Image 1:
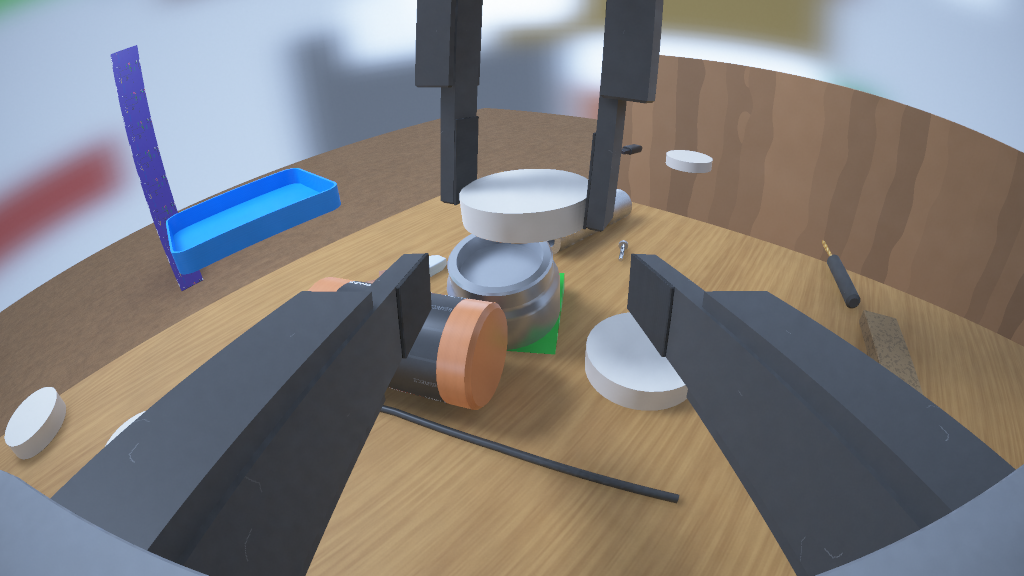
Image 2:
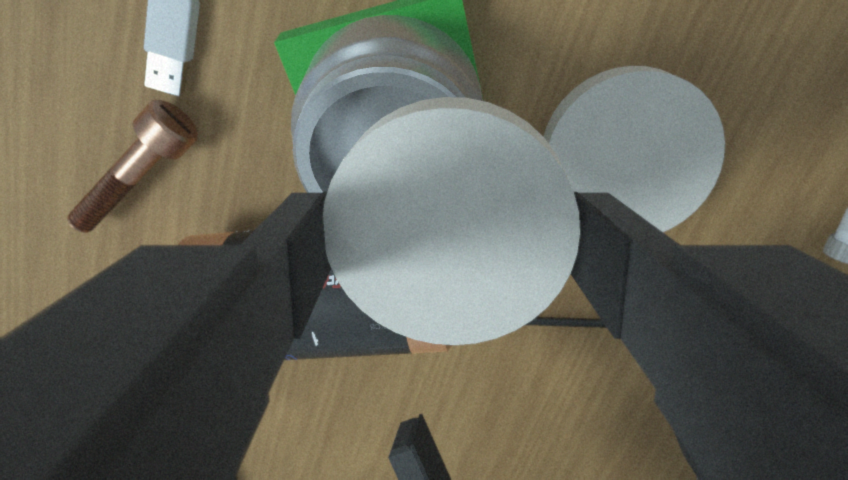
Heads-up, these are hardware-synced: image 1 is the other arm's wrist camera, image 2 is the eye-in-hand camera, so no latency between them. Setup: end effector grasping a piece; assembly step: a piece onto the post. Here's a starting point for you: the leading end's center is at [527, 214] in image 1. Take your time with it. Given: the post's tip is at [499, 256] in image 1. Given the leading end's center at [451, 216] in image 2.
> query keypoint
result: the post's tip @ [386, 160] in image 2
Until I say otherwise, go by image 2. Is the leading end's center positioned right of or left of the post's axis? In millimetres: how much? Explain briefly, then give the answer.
Leading end at [451, 216], post at [386, 160]
Gap along the axis ≈ 29.0 mm
Pushed straight on, it lands at [447, 160]
Its miss has a component of 60.6 px right
Scale that way ≈ 3.5 px/mm
Offset = 60.6 / 3.5 = 17.3 mm
Answer: Right, 17.3 mm
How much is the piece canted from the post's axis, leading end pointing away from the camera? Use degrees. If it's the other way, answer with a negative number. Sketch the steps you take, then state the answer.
Leading end at [451, 216]
10 mm back along its center line: [449, 232]
If it were straight, that would be at [452, 240]
The difference has a component of 7.1 px toward the camera
At about 3.54 px/mm, that's 7.1 / 3.54 = 2.0 mm
Its tail end leans asin(2.0 / 10) = 12° that way, so its leading end points away from the camera
Answer: 12
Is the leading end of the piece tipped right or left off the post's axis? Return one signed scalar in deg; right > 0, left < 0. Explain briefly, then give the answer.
Leading end at [451, 216]
10 mm back along its center line: [449, 232]
If it were straight, that would be at [452, 240]
The difference has a component of 3.9 px left
At about 4.33 px/mm, that's 3.9 / 4.33 = 0.9 mm
Its tail end leans asin(0.9 / 10) = 5° that way, so its leading end points right
Answer: 5
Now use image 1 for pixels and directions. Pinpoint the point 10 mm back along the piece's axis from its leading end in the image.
[526, 193]
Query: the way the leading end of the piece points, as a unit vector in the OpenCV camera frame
[0.08, 0.84, 0.53]
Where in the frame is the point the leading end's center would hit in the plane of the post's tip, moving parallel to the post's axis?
[531, 263]
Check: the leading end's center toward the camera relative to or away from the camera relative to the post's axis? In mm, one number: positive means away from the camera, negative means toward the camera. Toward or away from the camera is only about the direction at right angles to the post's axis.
-8.0
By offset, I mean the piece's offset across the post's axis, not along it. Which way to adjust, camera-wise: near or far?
Far.
